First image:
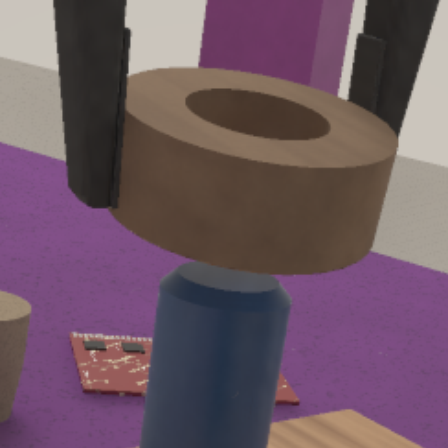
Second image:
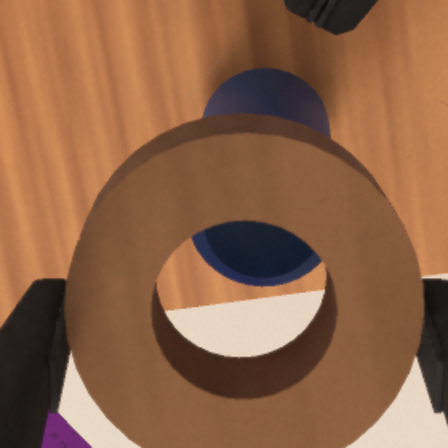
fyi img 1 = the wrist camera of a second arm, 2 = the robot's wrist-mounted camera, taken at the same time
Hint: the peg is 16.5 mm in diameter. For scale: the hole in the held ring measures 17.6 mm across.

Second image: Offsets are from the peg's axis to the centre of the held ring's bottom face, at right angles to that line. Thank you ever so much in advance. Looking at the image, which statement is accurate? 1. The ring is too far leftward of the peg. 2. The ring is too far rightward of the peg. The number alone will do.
1
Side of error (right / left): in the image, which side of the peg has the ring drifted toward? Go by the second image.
Left
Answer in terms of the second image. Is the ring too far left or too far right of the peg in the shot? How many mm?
Left, 2.1 mm
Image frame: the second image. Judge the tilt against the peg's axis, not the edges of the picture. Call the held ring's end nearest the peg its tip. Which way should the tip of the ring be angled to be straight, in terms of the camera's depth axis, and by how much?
Toward the camera, 9°
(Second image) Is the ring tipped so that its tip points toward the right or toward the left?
Its tip points toward the left.
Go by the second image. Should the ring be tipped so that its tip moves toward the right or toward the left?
Its tip should move toward the right.
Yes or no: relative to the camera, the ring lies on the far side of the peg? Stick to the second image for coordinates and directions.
Yes
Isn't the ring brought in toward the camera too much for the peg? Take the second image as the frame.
No
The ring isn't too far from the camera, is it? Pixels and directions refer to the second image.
Yes, it is.
